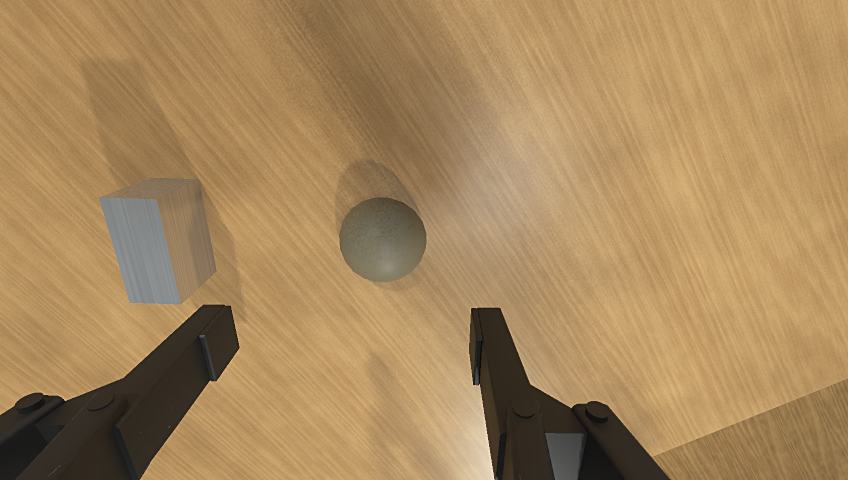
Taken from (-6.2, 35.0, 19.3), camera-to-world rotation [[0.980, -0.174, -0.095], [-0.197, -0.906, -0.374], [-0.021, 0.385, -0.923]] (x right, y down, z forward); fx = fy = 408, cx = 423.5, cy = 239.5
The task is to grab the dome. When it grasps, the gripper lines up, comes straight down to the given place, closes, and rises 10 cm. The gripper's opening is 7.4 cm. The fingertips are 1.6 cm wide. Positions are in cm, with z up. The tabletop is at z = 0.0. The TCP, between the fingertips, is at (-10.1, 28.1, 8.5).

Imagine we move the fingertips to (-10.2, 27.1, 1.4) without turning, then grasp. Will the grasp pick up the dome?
No.
